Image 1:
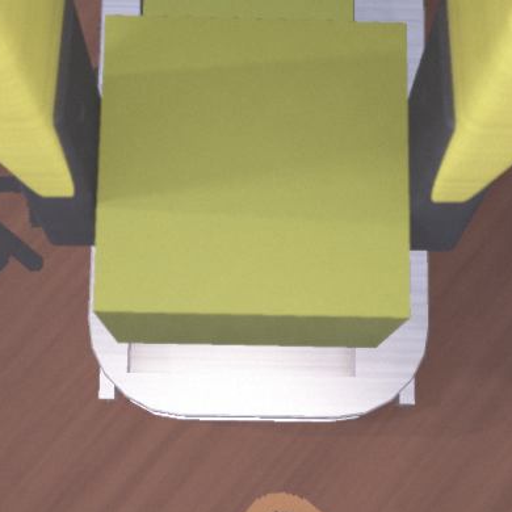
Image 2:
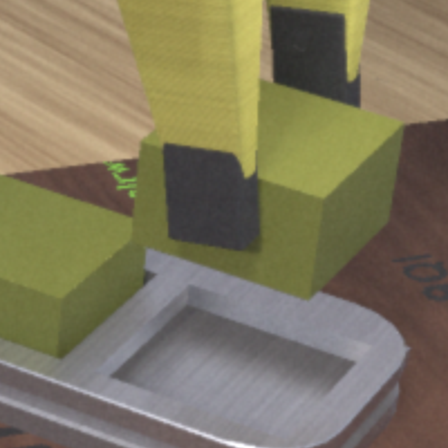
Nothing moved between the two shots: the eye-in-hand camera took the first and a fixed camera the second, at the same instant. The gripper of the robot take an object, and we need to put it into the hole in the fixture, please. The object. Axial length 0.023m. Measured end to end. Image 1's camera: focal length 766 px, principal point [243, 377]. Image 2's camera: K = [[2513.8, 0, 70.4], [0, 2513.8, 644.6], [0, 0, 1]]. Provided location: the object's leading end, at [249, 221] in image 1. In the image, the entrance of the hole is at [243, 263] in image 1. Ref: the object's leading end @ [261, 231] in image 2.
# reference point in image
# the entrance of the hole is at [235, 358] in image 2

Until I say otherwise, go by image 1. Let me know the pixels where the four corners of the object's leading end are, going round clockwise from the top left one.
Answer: [127, 98], [373, 105], [375, 348], [117, 343]
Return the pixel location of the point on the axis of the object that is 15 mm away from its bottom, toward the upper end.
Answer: [252, 185]
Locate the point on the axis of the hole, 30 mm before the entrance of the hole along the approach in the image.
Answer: [247, 212]
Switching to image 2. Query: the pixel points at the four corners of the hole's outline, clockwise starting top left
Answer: [93, 371], [189, 284], [372, 346], [285, 439]
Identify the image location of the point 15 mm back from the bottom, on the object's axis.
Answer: [269, 166]
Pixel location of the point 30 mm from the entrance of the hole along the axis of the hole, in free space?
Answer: [251, 235]
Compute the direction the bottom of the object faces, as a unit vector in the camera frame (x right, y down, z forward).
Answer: [-0.07, 0.78, 0.62]
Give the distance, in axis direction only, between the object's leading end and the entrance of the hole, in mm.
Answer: 31
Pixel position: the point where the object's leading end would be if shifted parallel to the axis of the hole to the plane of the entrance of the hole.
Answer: [243, 361]
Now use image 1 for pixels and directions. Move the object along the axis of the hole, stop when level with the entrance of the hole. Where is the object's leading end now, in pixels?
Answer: [244, 273]
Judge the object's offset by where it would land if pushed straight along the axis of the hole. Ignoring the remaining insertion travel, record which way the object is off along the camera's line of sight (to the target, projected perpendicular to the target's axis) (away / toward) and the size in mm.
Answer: Toward, 2 mm
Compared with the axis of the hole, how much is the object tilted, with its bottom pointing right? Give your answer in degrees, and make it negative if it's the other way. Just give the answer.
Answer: 0
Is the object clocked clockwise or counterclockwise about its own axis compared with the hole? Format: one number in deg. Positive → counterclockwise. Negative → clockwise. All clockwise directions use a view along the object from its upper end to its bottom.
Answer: 0
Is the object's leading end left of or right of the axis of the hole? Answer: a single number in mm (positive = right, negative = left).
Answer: 0
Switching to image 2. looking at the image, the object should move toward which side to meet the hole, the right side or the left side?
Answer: the left side
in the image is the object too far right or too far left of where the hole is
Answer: too far right
